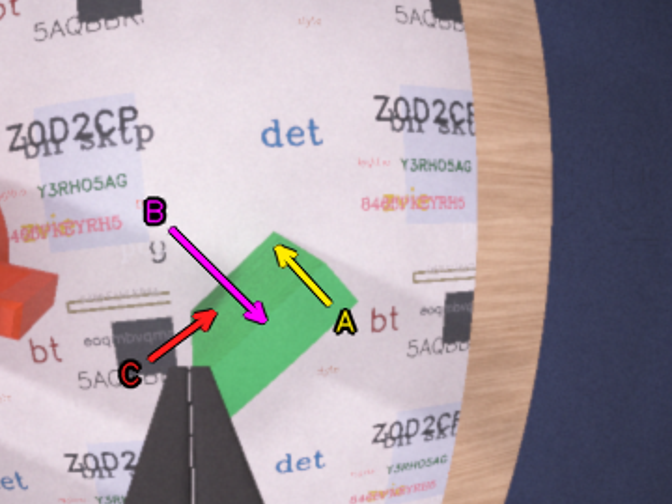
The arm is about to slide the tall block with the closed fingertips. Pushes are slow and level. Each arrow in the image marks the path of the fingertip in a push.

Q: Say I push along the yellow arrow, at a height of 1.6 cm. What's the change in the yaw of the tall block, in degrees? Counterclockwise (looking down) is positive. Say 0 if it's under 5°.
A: 17
